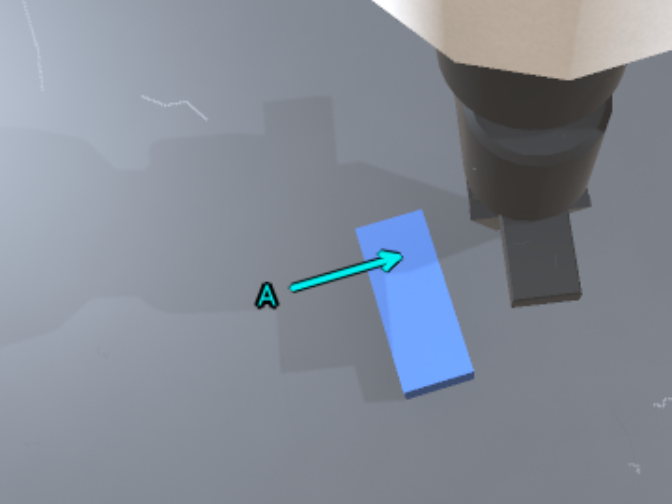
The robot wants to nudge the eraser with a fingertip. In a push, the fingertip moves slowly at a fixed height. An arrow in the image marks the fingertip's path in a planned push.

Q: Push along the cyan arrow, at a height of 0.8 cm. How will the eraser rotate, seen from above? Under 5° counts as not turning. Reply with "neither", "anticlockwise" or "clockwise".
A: clockwise
